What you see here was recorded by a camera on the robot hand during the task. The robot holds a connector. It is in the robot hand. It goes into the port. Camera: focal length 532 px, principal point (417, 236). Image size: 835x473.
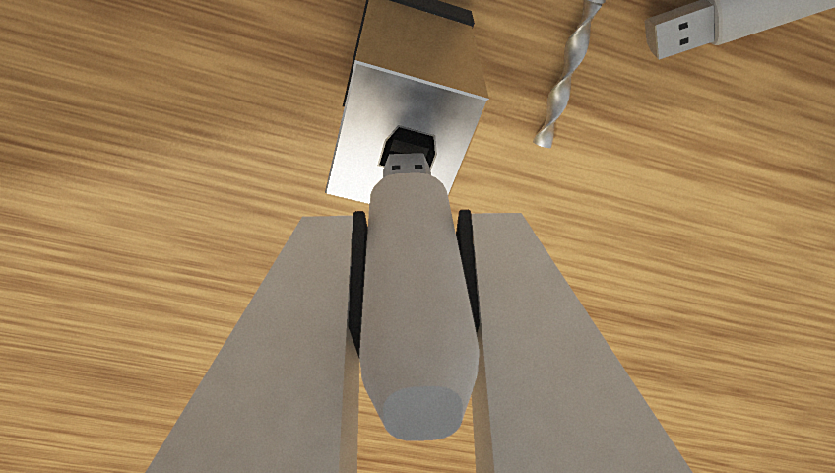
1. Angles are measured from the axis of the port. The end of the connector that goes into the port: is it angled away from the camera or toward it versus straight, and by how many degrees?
Away from the camera, 8°

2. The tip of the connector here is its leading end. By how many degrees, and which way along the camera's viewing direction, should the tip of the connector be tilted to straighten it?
8° toward the camera

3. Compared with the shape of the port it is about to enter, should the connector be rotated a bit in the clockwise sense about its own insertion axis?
Yes

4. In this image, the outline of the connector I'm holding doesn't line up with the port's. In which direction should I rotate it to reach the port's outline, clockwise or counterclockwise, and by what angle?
Clockwise, 17°.

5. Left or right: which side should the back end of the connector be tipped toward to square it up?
Left

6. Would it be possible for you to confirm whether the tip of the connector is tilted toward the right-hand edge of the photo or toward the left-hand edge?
It is tilted toward the left-hand edge.

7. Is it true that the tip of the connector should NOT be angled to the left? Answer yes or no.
yes

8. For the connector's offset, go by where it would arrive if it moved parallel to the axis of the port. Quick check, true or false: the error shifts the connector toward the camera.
False

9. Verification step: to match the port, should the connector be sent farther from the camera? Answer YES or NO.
NO
